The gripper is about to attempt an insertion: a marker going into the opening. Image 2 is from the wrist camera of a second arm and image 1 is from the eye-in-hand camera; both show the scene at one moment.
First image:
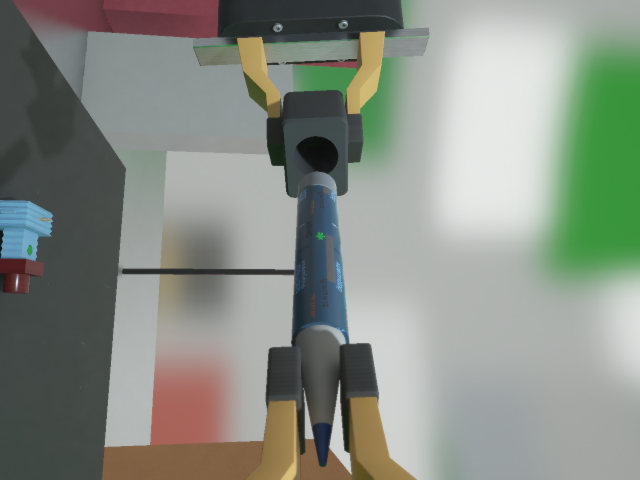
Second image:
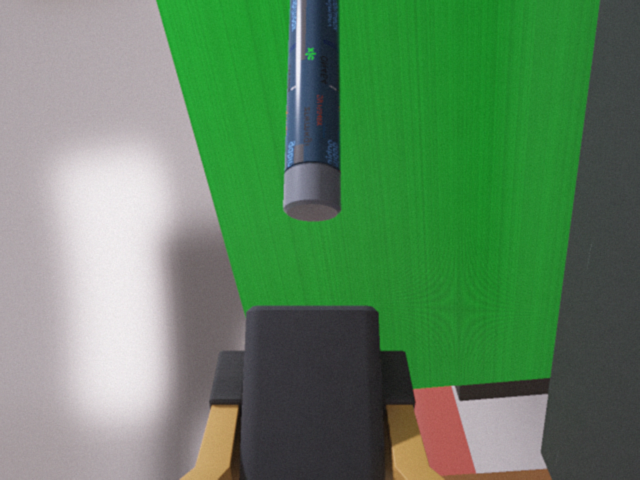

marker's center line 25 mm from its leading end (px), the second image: [313, 133]
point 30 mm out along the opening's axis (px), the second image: [312, 208]
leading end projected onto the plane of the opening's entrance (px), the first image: [315, 157]
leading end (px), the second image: [312, 213]

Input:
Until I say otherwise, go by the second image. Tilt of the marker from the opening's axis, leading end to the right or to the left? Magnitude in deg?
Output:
1 degree left

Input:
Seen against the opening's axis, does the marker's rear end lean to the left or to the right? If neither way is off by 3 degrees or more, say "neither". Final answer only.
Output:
neither
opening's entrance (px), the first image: [315, 157]
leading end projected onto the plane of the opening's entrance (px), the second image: [312, 316]

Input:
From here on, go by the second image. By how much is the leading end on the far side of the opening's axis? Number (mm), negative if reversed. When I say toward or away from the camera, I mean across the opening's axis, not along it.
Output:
0.0

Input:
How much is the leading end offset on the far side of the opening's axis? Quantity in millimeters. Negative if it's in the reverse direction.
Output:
0.0
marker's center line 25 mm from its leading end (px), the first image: [317, 220]
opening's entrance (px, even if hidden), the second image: [312, 316]
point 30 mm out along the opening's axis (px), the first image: [317, 189]
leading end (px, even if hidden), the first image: [317, 187]
